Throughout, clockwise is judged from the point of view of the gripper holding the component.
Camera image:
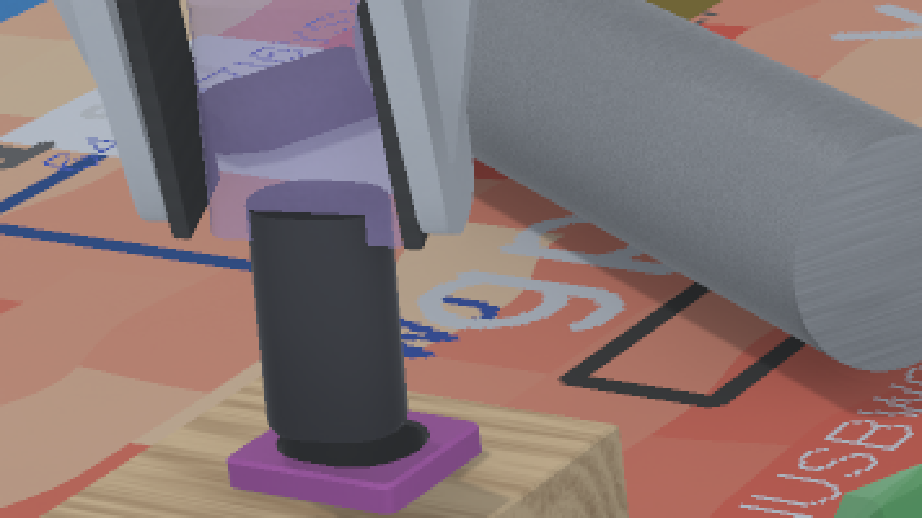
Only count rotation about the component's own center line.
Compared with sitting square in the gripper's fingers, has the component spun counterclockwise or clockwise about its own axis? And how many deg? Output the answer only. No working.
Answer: 0°
